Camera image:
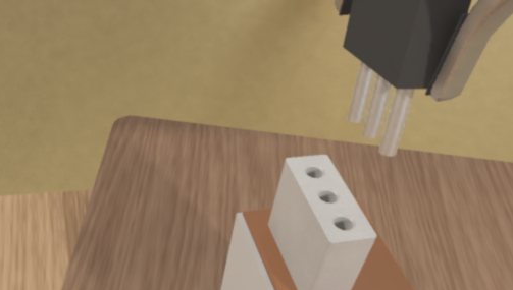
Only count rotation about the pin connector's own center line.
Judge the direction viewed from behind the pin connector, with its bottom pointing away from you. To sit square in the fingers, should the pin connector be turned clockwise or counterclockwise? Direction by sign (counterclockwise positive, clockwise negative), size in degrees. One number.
15

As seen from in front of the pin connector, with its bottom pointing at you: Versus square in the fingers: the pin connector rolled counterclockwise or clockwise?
counterclockwise

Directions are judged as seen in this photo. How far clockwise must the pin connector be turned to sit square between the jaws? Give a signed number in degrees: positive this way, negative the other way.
-15
